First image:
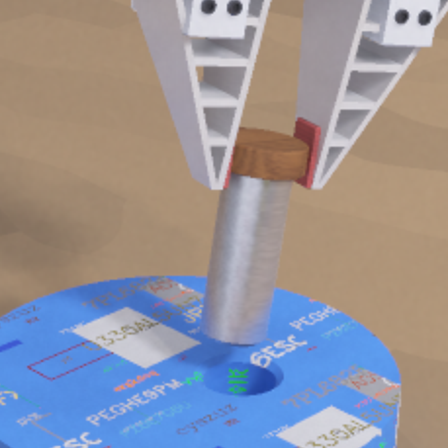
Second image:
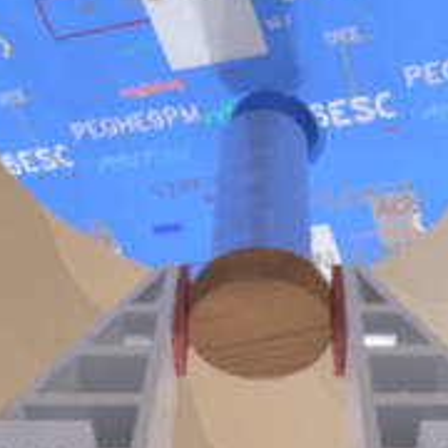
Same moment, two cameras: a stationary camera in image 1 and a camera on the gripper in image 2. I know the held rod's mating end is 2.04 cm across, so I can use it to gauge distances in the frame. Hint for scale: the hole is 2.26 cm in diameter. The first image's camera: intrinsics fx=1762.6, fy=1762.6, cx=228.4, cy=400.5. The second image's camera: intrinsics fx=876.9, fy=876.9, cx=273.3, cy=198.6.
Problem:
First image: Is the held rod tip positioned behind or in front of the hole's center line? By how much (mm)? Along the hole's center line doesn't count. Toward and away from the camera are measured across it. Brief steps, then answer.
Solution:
The first image: tip at (232, 336), hole at (239, 374)
The second image: tip at (263, 143), hole at (272, 133)
Let g be the gap along the axis, d the offset away from the first image's camera, and s the offset to the right in the first image
s ≈ -2.7 mm
In the first image it looks 11.3 mm out along the axis: 0.88 g + 0.48 d = 11.3
In the second image it looks 3.0 mm out along the axis: 0.61 g - 0.76 d + 0.24 s = 3.0
Solving: g = 10.8 mm, d = 3.8 mm
Answer: Behind, 3.8 mm
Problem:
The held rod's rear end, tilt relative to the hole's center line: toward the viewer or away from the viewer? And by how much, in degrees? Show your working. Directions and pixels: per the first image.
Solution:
If it were straight, the held rod would be seen about 62° from end-on
It's seen about 70° from end-on
Its rear end leans 70 - 62 = 8° away from the viewer, so its tip points toward the viewer
Answer: Away, 8°
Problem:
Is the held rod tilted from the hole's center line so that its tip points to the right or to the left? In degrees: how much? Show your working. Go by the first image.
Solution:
Tip at (232, 336)
50 mm back along its center line: (257, 175)
If it were straight, that would be at (238, 181)
The difference has a component of 19.6 px to the right
At about 3.47 px/mm, that's 19.6 / 3.47 = 5.6 mm
Its rear end leans asin(5.6 / 50) = 6° that way, so its tip points to the left
Answer: Left, 6°
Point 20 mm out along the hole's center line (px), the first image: (242, 315)
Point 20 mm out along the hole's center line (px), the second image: (258, 184)
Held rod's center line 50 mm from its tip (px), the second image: (260, 290)
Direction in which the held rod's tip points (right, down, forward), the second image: [0.00, -0.60, 0.80]
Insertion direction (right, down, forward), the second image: [0.17, -0.64, 0.75]
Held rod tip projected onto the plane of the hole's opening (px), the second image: (271, 117)
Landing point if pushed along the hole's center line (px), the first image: (231, 367)
